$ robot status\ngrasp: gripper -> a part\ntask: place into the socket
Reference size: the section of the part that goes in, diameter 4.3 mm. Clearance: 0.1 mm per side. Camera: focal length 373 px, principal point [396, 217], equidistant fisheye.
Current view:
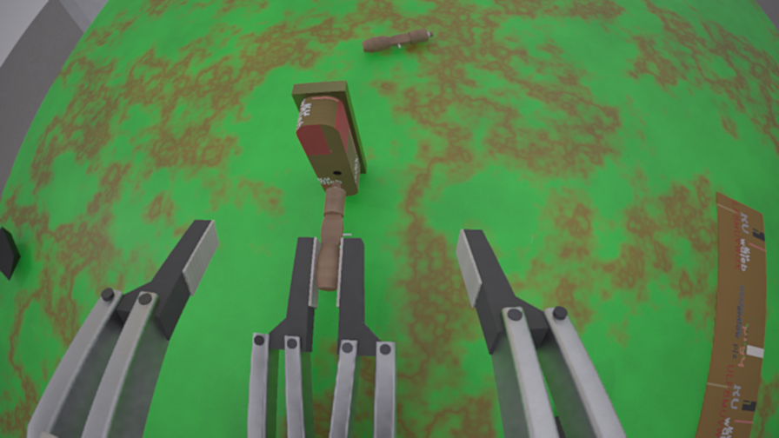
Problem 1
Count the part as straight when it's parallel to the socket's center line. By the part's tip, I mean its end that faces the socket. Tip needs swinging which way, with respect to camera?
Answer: Toward the camera.

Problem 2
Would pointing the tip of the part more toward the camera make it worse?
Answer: No
